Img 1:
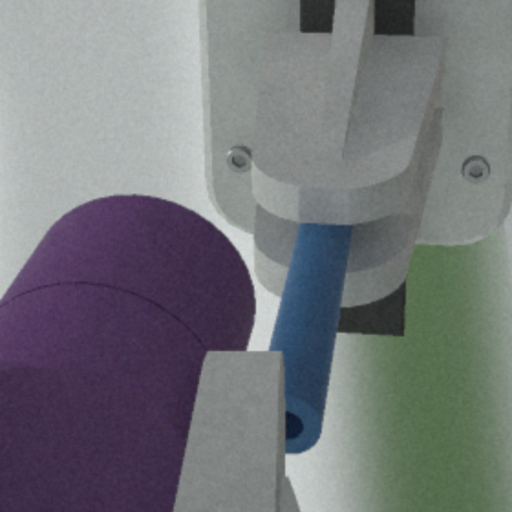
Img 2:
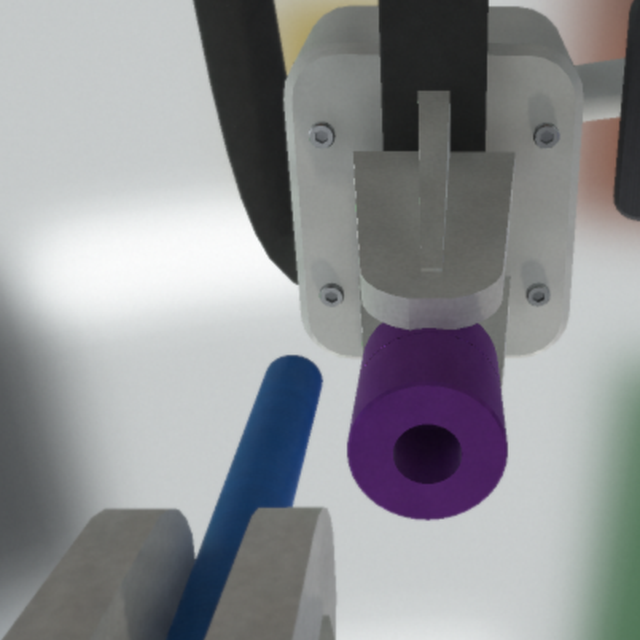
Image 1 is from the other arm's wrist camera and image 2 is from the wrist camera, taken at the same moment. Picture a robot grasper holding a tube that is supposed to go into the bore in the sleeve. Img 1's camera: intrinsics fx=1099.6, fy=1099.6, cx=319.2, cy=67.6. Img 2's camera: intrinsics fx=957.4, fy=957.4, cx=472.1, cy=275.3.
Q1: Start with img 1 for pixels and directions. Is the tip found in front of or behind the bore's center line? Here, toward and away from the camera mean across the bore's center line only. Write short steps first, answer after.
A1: Img 1: tip at (286, 425), bore at (143, 295)
Img 2: tip at (293, 380), bore at (427, 454)
Let g be the gap along the axis, d the offset away from img 1's camera, and s the offset to the right in img 1
s ≈ 15.9 mm
In img 1 it looks -5.5 mm out along the axis: 0.58 g - 0.81 d + 0.11 s = -5.5
In img 2 it looks -8.1 mm out along the axis: 0.53 g + 0.27 d - 0.8 s = -8.1
Solving: g = 3.0 mm, d = 11.1 mm
So: behind

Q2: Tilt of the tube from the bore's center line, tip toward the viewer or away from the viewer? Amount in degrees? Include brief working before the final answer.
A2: Tip at (286, 425)
30 mm back along its center line: (319, 261)
If it were straight, that would be at (319, 261)
The difference has a component of 0.2 px toward the viewer
At about 7.31 px/mm, that's 0.2 / 7.31 = 0.0 mm
Its rear end leans asin(0.0 / 30) = 0° that way
So: 0 degrees
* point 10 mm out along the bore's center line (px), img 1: (169, 238)
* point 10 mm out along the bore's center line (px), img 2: (426, 501)
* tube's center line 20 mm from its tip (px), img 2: (263, 477)
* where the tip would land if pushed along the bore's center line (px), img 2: (297, 368)
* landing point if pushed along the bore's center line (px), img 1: (281, 448)

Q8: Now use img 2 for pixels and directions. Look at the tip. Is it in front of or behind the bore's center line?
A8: in front

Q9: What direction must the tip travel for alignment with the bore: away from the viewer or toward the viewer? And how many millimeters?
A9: away, 9.3 mm
